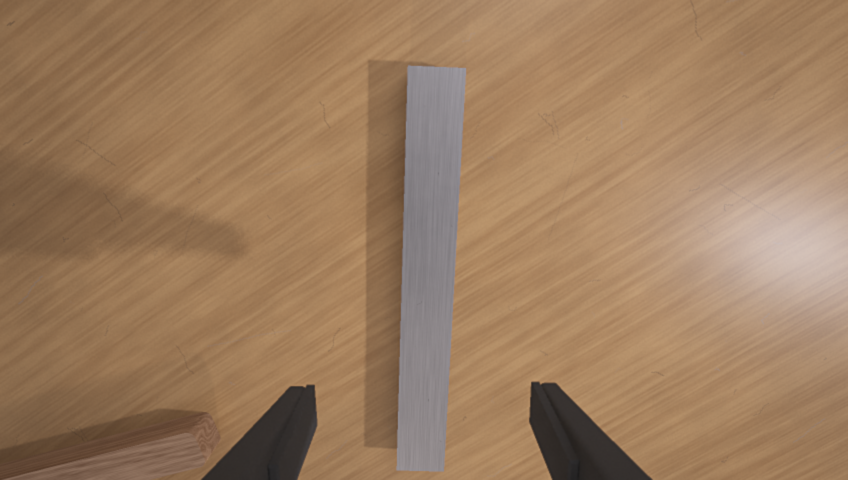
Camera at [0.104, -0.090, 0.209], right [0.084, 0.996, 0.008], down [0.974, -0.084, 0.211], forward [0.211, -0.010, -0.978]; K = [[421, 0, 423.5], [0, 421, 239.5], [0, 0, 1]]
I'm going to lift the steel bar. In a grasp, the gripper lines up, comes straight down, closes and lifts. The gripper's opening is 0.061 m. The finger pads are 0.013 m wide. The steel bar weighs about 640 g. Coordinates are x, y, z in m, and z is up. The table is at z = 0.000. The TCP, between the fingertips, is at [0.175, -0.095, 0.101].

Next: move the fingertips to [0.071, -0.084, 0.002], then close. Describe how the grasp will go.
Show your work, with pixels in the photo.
Open fingertips: [361, 75] and [493, 74]
Their height above the table: 0.002 m
Way in: clear.
The fingers overlap it by 0.014 m from their tips.
Width at the pads: 0.025 m
Once gripped, the pads press on it head-on.
Weight: about 640 g
Center of mass: [427, 284], 0.099 m horizontally from the middle of where it's gripped
That's more twist than the pads can resist.
Answer: It swings in the fingers, since they grip too far from its center of mass.
